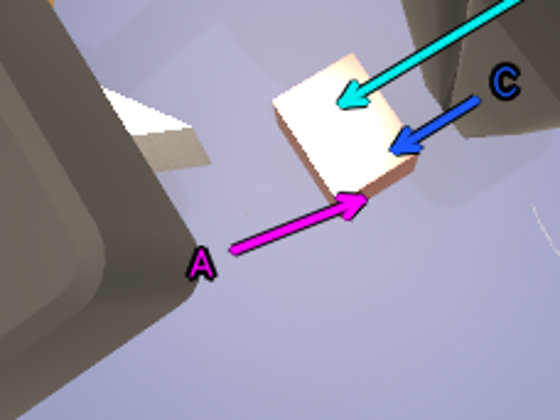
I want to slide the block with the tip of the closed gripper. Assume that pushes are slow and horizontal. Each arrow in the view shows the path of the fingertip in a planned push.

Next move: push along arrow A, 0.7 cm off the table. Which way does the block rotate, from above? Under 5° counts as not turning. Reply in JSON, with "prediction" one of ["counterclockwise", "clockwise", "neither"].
{"prediction": "counterclockwise"}
